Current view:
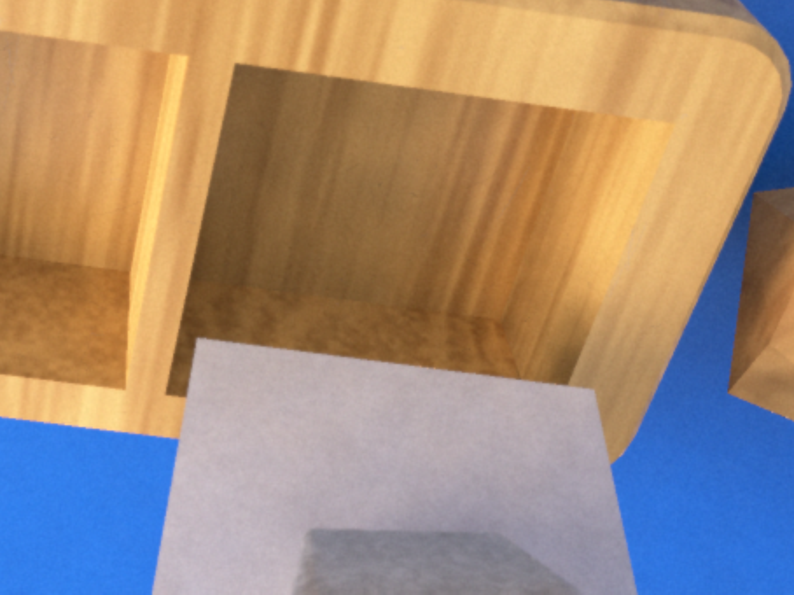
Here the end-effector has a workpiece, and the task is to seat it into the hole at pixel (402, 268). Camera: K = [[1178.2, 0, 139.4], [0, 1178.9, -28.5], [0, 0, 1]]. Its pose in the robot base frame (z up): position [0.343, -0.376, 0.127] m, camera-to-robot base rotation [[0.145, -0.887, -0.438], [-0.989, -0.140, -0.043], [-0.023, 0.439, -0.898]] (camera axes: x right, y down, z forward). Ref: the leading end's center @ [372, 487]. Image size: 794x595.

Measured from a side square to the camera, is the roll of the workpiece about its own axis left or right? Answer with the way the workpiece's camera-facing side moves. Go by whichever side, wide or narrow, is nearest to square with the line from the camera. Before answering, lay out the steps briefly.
Across its leading end, its midline runs from [202, 462] to [550, 513]
Square to the camera, that would run from [202, 473] to [552, 502]
So it's rolled about 5° right
So: right

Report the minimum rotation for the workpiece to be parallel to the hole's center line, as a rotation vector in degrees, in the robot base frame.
[8, 3, 0]

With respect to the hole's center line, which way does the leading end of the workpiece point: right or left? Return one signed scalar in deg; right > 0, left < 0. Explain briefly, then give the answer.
Leading end at [372, 487]
10 mm back along its center line: [372, 570]
If it were straight, that would be at [387, 569]
The difference has a component of 15.2 px left
At about 9.94 px/mm, that's 15.2 / 9.94 = 1.5 mm
Its rear end leans asin(1.5 / 10) = 9° that way, so its leading end points right
So: +9

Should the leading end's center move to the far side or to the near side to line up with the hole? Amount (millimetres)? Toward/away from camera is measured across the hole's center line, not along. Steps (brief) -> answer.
Leading end at [372, 487], hole at [402, 268]
Gap along the axis ≈ 10.0 mm
Pushed straight in, it lands at [359, 416]
Its miss has a component of 137.5 px to the far side
Scale that way ≈ 6.75 px/mm
Offset = 137.5 / 6.75 = 20.4 mm
So: 20.4 mm to the near side

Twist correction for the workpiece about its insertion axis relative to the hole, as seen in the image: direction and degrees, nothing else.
clockwise 8°

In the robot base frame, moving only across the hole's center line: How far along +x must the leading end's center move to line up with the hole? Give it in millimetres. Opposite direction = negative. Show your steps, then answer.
Move right ≈ 8.2 mm, along [0.39, -0.92, 0.00]
Move to the far side ≈ -20.4 mm, along [-0.92, -0.39, 0.00]
x: 8.2 × 0.39 + -20.4 × -0.92 = 22.0 mm
So: +22.0

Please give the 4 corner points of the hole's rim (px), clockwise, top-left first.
[234, 62], [675, 123], [543, 442], [164, 395]

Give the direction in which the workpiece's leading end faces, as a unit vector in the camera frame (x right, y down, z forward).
[0.17, -0.46, 0.87]

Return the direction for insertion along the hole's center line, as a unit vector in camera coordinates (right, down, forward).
[0.02, -0.44, 0.90]

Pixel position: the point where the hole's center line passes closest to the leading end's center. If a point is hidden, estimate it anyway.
[420, 335]
